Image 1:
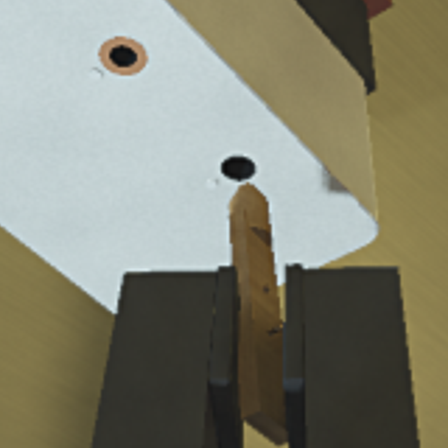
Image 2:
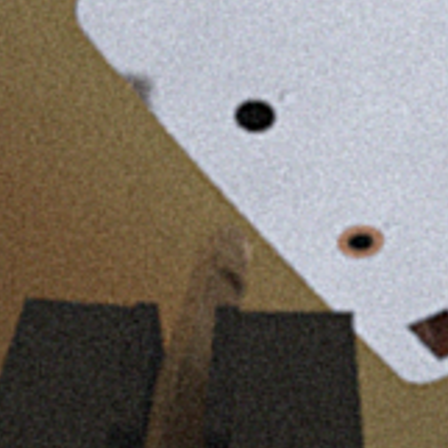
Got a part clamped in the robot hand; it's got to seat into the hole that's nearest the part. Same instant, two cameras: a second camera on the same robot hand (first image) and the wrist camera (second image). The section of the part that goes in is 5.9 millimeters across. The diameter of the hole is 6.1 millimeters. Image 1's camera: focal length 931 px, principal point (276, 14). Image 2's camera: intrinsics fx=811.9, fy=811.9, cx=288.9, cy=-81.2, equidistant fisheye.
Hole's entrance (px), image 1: (238, 168)
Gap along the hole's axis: 14.0 mm
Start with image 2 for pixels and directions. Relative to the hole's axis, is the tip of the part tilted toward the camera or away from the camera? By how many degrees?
Away, 1°
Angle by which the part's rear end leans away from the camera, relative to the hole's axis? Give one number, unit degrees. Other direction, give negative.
-1
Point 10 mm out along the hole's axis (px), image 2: (252, 160)
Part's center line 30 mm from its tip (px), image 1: (263, 367)
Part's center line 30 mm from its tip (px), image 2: (186, 410)
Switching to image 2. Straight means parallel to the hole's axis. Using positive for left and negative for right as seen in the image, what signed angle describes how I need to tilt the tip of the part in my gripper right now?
6°
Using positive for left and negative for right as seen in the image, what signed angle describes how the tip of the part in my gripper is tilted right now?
-6°
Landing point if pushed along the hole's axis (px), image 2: (238, 167)
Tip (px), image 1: (247, 189)
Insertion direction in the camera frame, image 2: [0.00, -0.36, 0.93]
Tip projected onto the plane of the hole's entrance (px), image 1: (250, 126)
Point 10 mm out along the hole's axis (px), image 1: (235, 212)
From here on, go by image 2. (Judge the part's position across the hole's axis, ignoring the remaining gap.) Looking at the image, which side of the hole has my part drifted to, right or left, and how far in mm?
Left, 1.8 mm
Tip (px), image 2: (232, 232)
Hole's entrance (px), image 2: (255, 116)
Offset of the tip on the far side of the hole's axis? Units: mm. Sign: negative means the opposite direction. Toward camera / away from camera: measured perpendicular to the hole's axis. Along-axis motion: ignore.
+9.5
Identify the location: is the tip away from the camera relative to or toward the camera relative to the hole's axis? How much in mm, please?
Away, 9.5 mm
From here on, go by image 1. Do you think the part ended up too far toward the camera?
Yes
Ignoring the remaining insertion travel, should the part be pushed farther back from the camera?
Yes.
